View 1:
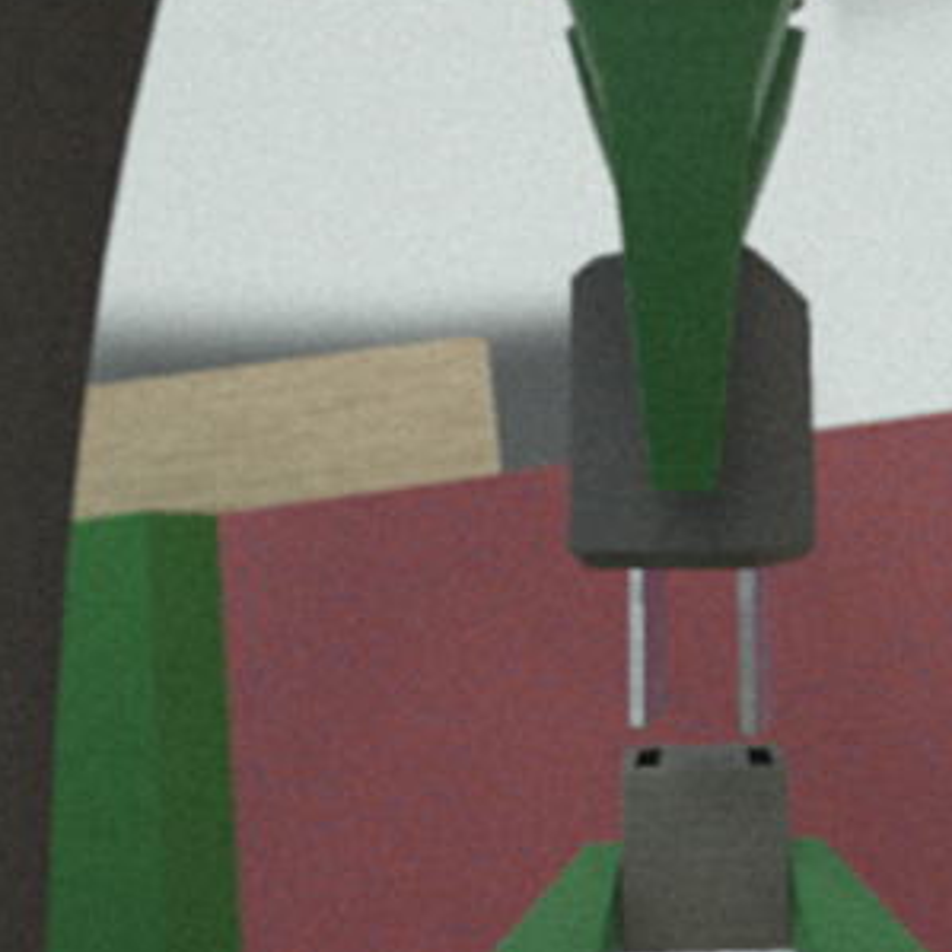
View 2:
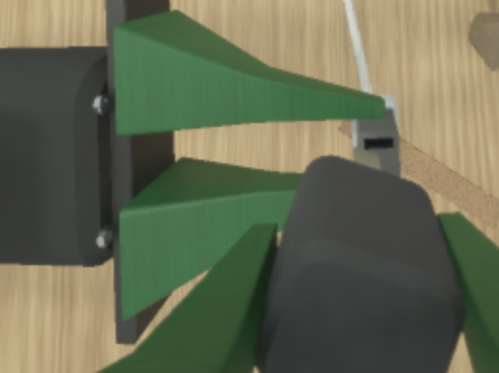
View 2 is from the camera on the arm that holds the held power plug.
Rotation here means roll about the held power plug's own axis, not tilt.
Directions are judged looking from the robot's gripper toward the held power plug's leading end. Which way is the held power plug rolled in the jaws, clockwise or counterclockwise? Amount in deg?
22 degrees clockwise
